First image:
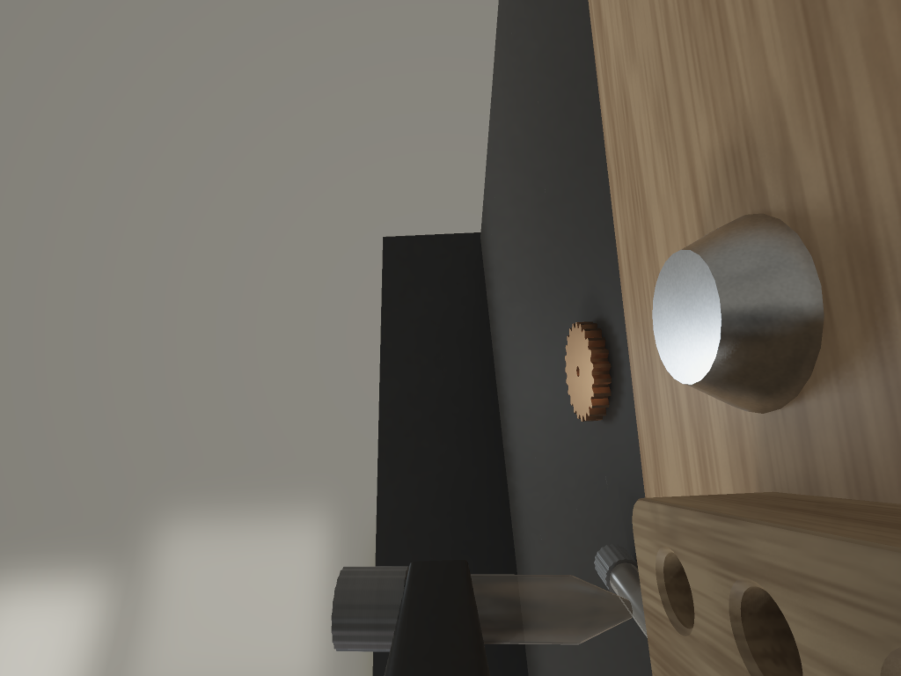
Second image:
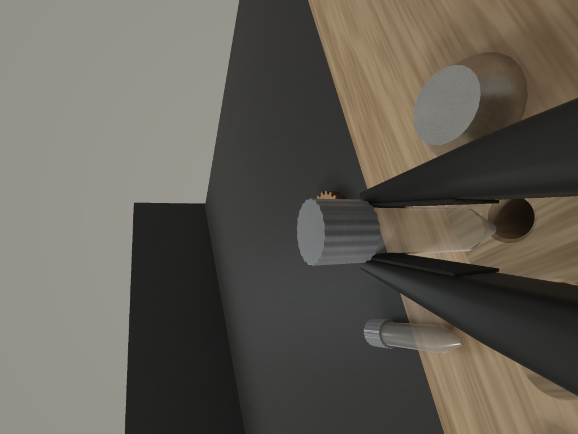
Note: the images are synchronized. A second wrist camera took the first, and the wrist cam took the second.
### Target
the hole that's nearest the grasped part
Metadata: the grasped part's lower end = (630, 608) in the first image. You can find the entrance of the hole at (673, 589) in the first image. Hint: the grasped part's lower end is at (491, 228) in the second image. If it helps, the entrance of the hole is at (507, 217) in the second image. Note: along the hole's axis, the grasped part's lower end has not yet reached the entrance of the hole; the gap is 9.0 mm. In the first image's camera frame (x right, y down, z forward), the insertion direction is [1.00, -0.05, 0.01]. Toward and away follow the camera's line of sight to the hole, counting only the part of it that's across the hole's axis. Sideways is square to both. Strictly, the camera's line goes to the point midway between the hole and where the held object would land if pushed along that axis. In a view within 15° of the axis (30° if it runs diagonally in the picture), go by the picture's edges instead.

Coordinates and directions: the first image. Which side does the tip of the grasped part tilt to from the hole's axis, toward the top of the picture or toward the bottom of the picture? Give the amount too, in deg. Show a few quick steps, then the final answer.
Tip at (630, 608)
50 mm back along its center line: (387, 607)
If it were straight, that would be at (385, 620)
The difference has a component of 13.4 px toward the top of the picture
At about 5.56 px/mm, that's 13.4 / 5.56 = 2.4 mm
Its tail end leans asin(2.4 / 50) = 3° that way, so its tip points toward the bottom of the picture
Final answer: Down, 3°

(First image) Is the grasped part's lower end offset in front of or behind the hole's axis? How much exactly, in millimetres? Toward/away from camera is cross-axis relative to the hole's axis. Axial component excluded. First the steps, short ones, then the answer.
The first image: tip at (630, 608), hole at (673, 589)
The second image: tip at (491, 228), hole at (507, 217)
Let g be the gap along the axis, d the offset away from the first image's camera, and s the offset downward in the first image
s ≈ 3.1 mm
In the first image it looks 9.0 mm out along the axis: 0.93 g + 0.38 d - 0.01 s = 9.0
In the second image it looks 3.5 mm across the axis (down is positive): 0.69 d + 0.72 s = 3.5
Solving: g = 9.0 mm, d = 1.8 mm
Final answer: Behind, 1.8 mm

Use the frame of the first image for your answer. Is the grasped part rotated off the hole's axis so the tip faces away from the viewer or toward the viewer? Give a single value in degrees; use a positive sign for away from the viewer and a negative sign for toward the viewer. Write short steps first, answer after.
If it were straight, the grasped part would be seen about 72° from end-on
It's seen about 75° from end-on
Its tail end leans 75 - 72 = 3° away from the viewer, so its tip points toward the viewer
Final answer: -3

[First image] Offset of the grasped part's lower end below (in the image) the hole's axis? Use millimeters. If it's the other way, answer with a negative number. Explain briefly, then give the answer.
Tip at (630, 608), hole at (673, 589)
Gap along the axis ≈ 9.0 mm
Pushed straight in, it lands at (674, 606)
Its miss has a component of 17.5 px toward the bottom of the picture
Scale that way ≈ 5.72 px/mm
Offset = 17.5 / 5.72 = 3.1 mm
Final answer: +3.1

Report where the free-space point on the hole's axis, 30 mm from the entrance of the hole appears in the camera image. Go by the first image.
(527, 596)

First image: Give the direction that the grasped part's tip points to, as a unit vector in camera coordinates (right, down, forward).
[1.00, -0.03, -0.06]

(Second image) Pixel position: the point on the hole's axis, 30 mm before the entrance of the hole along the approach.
(439, 217)

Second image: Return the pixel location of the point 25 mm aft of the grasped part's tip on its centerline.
(425, 229)

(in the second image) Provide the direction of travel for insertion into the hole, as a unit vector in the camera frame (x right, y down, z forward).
[0.92, 0.00, 0.40]

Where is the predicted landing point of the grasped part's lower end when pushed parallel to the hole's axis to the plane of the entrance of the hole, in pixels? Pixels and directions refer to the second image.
(510, 228)

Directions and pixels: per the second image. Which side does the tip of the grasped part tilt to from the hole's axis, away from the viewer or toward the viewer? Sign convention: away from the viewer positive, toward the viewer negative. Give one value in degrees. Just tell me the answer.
-4

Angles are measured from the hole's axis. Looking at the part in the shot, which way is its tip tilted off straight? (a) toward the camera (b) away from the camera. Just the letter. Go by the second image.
a

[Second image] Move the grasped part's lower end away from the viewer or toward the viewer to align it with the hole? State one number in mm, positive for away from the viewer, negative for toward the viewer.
+0.7

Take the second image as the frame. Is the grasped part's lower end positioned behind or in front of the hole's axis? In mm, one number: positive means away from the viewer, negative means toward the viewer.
-0.7
